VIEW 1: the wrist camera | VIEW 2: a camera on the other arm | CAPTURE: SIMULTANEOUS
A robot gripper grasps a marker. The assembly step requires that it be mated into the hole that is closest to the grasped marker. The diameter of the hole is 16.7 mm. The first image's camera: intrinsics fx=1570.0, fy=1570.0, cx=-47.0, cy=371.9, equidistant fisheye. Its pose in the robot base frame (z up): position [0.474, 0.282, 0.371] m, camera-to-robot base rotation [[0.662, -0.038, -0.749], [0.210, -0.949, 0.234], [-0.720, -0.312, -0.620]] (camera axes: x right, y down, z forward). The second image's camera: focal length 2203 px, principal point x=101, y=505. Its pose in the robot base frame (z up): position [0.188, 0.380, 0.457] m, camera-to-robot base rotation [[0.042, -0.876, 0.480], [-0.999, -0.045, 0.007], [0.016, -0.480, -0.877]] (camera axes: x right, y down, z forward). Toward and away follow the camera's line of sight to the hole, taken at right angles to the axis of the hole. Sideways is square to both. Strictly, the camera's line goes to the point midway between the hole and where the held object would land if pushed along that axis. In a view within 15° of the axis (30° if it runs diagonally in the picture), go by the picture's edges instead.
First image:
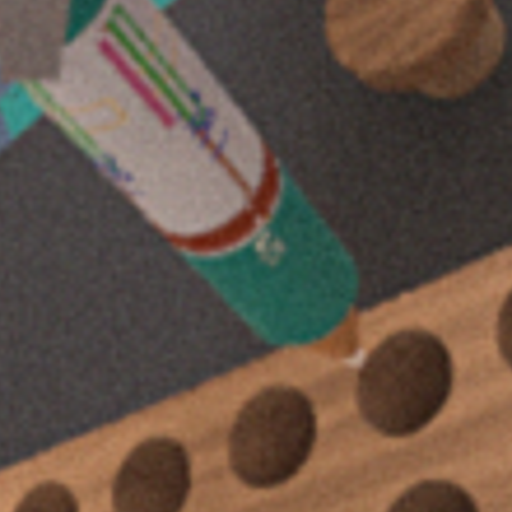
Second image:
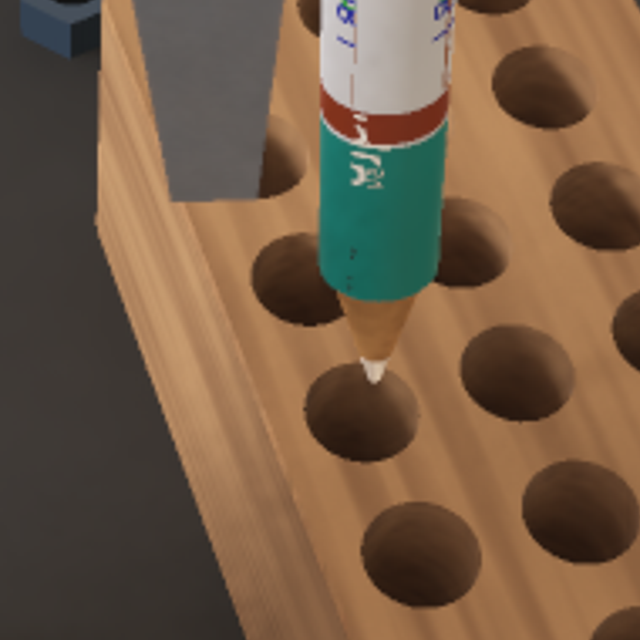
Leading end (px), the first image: x=358, y=361
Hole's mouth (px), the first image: x=404, y=382
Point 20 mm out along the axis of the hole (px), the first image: x=328, y=336
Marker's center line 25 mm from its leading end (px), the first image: x=292, y=281
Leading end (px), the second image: x=374, y=377
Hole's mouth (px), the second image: x=362, y=412
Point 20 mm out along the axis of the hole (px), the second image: x=379, y=335
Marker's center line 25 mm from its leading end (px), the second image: x=379, y=243
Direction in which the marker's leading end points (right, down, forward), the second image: [0.07, 0.66, 0.75]
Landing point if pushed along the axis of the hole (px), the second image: x=364, y=418
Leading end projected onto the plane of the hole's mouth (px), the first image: x=398, y=385
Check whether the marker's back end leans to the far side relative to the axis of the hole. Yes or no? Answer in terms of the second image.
Yes
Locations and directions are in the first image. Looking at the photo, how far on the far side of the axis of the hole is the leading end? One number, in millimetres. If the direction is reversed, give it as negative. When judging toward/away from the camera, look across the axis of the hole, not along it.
0.7
